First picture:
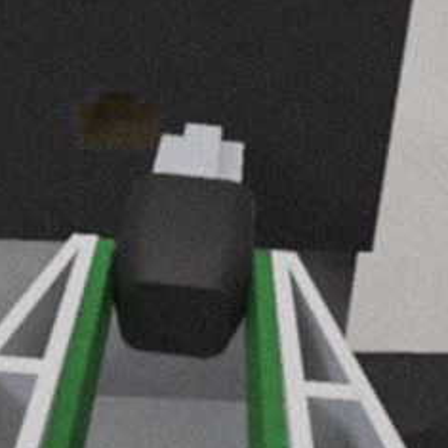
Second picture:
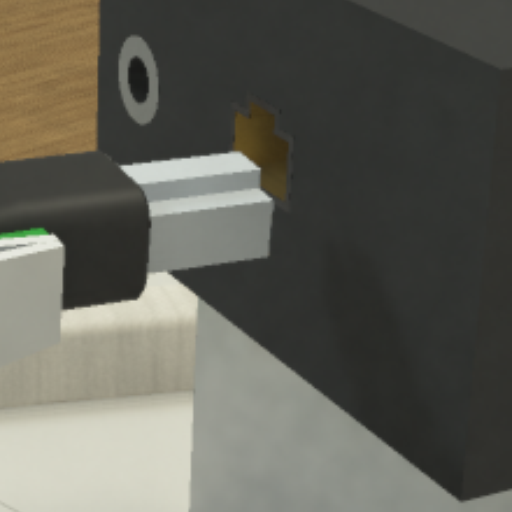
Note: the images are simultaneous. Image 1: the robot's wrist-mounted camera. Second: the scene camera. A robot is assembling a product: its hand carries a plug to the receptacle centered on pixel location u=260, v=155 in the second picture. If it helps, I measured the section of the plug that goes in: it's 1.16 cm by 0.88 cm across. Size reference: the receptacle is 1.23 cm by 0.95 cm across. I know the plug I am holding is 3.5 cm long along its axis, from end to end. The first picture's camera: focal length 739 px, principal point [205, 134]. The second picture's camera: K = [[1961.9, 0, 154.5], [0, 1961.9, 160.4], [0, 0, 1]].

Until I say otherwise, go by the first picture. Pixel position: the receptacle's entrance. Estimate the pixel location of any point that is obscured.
[117, 124]
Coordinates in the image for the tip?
[201, 158]
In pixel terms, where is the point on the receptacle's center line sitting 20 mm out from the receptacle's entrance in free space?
[97, 193]
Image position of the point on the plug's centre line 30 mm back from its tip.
[179, 293]
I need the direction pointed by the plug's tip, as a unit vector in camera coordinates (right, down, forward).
[0.07, -0.47, 0.88]
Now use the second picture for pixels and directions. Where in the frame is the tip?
[247, 206]
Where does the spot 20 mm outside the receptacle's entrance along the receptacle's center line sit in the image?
[105, 178]
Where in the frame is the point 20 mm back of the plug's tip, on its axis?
[77, 229]
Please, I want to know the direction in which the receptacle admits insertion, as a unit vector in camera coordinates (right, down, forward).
[0.89, -0.13, 0.44]
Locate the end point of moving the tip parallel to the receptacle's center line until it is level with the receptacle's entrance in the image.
[321, 195]
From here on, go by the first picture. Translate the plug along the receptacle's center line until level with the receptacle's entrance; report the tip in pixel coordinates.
[203, 128]
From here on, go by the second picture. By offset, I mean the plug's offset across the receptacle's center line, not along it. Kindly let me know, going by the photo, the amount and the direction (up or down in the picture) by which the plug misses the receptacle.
Down, 5.5 mm
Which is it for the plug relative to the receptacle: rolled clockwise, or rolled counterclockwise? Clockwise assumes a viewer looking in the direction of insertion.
clockwise
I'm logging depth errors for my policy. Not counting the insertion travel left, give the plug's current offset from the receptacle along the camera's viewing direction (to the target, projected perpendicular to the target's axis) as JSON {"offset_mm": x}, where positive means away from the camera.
{"offset_mm": -12.4}
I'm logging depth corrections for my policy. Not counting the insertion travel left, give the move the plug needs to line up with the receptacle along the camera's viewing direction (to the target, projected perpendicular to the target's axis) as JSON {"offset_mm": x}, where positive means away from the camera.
{"offset_mm": 12.4}
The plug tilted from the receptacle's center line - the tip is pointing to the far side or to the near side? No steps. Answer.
near side
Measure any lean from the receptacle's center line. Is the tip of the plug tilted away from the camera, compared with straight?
No
